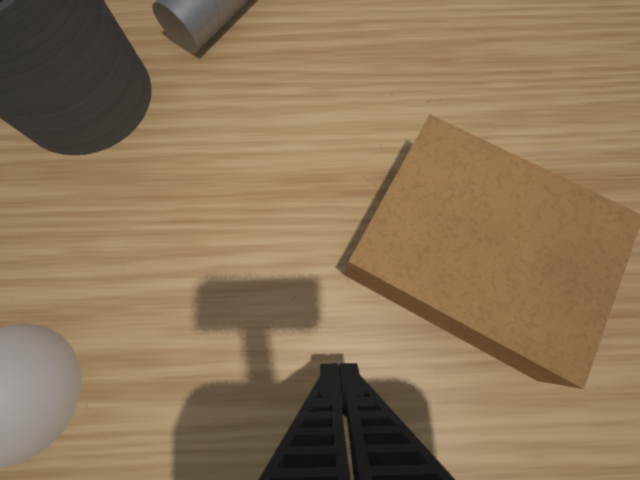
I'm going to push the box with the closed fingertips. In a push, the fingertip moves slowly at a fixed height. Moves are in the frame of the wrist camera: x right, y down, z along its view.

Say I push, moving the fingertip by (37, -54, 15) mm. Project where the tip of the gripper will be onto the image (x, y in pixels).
(410, 250)

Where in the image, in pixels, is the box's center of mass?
(483, 247)

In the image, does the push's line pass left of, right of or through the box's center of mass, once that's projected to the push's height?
Left of it

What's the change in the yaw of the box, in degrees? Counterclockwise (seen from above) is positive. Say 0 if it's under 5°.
-13

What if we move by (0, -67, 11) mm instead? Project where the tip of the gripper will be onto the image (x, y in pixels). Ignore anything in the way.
(337, 225)

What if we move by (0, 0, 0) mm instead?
(338, 369)

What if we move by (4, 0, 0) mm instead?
(348, 369)

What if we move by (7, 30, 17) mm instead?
(351, 417)

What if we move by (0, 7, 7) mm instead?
(338, 378)

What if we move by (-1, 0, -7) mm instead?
(337, 375)
